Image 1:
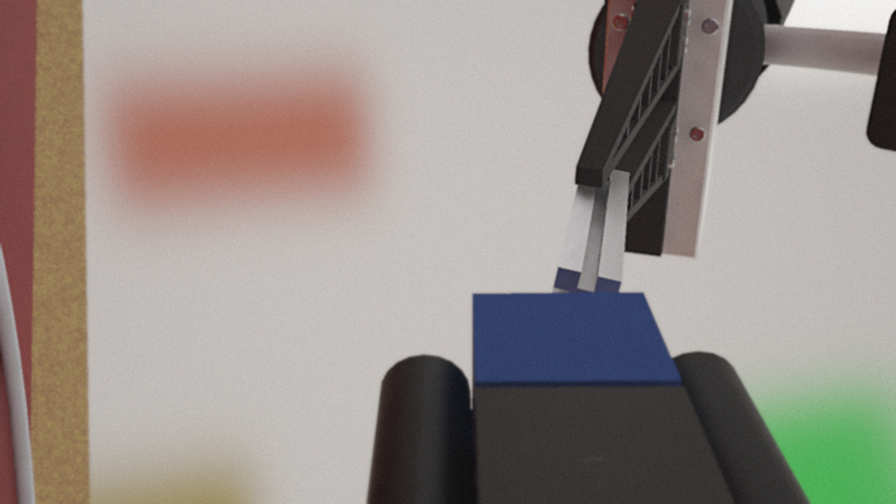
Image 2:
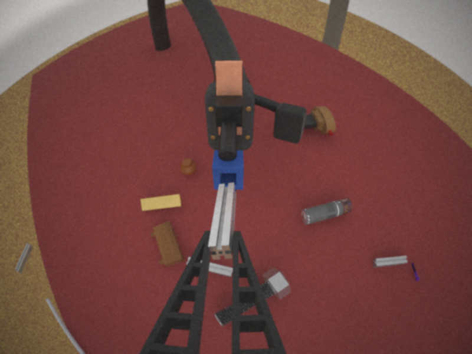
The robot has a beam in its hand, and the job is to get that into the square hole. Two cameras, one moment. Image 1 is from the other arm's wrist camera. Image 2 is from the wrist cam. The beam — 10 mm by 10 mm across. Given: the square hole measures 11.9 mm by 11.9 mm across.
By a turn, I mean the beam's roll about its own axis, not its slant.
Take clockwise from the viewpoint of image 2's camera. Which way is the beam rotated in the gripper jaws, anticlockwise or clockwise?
anticlockwise

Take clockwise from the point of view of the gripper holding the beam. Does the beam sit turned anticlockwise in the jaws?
yes
